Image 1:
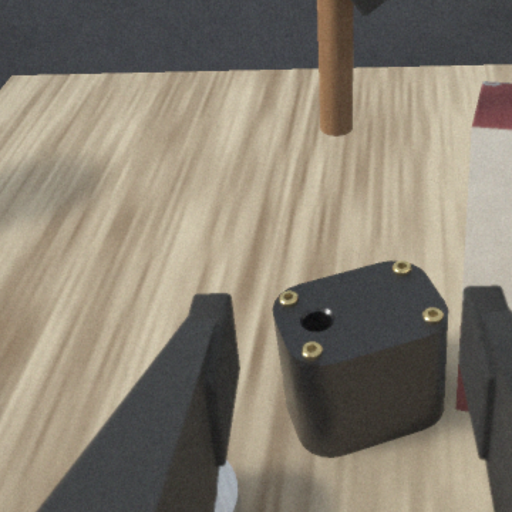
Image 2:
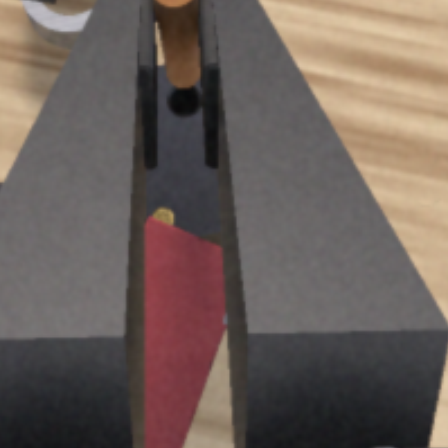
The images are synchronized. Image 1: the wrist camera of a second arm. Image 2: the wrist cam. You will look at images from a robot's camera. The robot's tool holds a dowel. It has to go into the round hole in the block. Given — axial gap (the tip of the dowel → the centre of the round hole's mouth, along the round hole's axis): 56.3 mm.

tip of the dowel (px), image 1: (336, 127)
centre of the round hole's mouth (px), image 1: (317, 319)
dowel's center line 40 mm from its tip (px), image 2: (177, 14)
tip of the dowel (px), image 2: (183, 70)
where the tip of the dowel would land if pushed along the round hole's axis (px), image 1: (348, 315)

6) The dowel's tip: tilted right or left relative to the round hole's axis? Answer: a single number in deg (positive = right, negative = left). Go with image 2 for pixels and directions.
1
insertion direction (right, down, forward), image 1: [0.06, 0.78, 0.62]

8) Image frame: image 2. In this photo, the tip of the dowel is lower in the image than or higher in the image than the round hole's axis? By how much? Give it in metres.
lower, 0.0082 m

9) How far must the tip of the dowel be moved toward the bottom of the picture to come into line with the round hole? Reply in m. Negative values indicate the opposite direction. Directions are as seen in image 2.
-0.0082
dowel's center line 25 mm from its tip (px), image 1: (335, 18)
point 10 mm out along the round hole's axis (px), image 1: (314, 291)
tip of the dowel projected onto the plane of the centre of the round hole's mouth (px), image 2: (184, 132)
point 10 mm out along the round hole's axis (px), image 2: (184, 90)
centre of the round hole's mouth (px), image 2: (184, 100)

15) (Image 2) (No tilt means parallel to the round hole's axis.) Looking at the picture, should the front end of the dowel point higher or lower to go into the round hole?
lower

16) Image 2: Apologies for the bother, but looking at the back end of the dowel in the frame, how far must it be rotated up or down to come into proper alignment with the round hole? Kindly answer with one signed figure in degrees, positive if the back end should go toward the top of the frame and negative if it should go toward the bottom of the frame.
+3°
